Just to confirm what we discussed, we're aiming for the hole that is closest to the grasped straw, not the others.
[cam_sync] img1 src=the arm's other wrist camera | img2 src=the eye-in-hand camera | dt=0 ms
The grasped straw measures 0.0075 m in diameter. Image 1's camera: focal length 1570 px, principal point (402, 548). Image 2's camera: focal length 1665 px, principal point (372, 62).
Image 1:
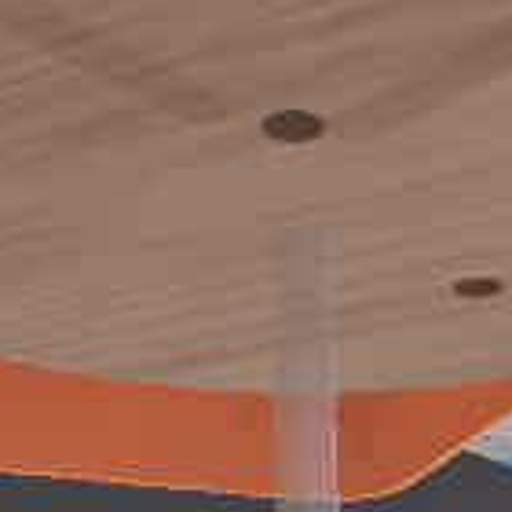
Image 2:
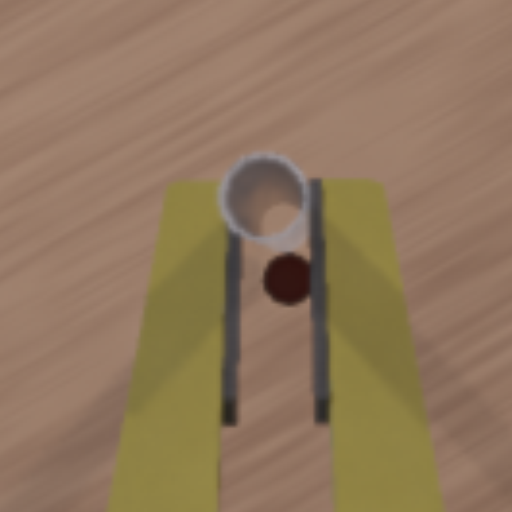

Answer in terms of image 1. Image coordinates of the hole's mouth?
(293, 126)
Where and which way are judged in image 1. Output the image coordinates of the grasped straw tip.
(301, 239)
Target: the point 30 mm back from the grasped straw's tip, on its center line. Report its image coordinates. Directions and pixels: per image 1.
(306, 462)
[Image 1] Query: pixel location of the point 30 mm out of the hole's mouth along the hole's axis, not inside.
(295, 350)
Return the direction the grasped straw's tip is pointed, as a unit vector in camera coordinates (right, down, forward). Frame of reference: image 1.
[-0.04, -0.97, 0.24]
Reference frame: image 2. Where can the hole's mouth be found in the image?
(289, 279)
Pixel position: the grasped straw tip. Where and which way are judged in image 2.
(283, 226)
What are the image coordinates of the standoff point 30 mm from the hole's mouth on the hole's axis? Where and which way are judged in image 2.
(289, 280)
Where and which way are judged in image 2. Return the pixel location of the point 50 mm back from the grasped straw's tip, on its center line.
(277, 216)
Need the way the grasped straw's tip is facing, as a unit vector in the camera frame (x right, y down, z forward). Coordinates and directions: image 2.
[-0.04, 0.12, 0.99]
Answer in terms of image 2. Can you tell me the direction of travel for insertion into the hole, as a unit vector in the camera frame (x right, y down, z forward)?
[-0.05, 0.12, 0.99]
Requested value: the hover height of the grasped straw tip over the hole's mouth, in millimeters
11.7 mm
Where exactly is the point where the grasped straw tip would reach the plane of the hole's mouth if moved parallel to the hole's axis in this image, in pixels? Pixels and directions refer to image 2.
(283, 228)
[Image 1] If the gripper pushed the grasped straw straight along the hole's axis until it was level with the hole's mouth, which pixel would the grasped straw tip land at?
(300, 156)
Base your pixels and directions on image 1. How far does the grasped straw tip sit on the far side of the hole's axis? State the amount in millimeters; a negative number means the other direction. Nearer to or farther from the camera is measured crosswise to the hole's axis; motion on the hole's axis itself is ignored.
7.8
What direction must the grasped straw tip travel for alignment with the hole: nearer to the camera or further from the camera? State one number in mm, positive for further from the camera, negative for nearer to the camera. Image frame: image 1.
-7.8
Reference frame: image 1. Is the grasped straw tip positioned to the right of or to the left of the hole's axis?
Right
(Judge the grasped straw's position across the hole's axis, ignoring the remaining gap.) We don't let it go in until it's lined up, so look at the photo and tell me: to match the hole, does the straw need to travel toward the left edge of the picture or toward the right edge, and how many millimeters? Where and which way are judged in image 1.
Toward the left edge, 0.9 mm
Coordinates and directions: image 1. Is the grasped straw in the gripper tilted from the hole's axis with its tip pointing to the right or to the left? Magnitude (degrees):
Left, 1 degree
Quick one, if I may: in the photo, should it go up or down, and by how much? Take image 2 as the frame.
Down, 7.8 mm
